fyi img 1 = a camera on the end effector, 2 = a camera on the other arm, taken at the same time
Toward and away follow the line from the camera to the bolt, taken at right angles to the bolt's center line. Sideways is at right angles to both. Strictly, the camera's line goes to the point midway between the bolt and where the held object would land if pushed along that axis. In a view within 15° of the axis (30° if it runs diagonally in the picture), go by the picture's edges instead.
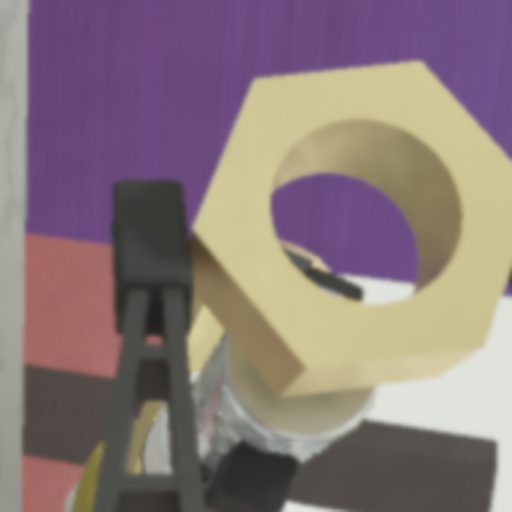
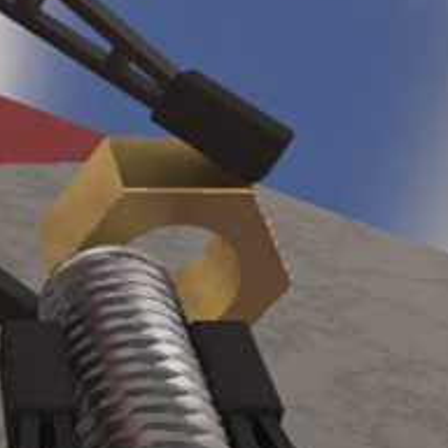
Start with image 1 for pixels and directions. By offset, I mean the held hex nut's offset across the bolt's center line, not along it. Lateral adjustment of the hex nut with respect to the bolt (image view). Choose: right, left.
Left
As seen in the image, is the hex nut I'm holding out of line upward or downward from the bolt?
upward
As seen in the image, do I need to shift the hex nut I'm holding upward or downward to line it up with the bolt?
downward
